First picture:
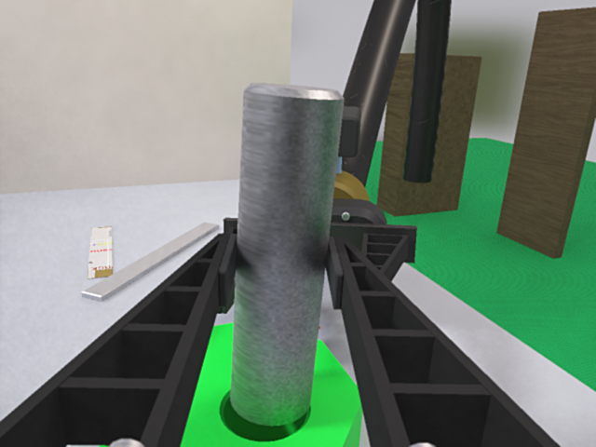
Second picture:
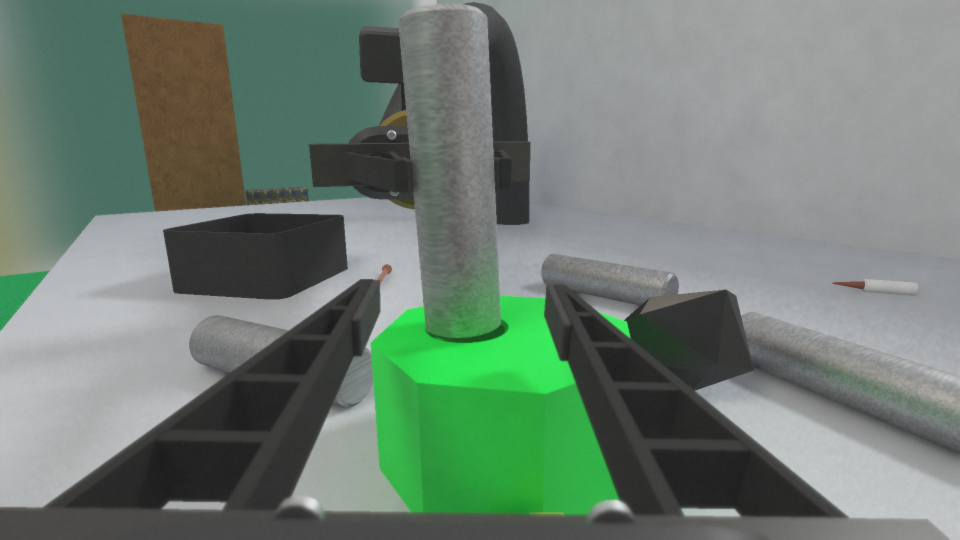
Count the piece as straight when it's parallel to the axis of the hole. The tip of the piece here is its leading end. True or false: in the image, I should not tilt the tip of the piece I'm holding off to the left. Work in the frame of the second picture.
False
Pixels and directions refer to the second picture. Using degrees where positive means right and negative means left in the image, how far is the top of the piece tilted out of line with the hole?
-2°
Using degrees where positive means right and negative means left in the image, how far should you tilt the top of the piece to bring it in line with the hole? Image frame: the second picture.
2°
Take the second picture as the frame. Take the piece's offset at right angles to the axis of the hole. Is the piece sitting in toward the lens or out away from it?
in
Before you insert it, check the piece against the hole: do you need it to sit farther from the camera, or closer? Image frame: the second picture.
Farther
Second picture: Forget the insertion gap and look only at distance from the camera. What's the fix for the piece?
Move it away from the camera.
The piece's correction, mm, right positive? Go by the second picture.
1.3 mm
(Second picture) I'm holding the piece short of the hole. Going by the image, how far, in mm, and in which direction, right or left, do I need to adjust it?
1.3 mm, right
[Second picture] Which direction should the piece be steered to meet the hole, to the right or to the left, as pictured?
It should be steered to the right.
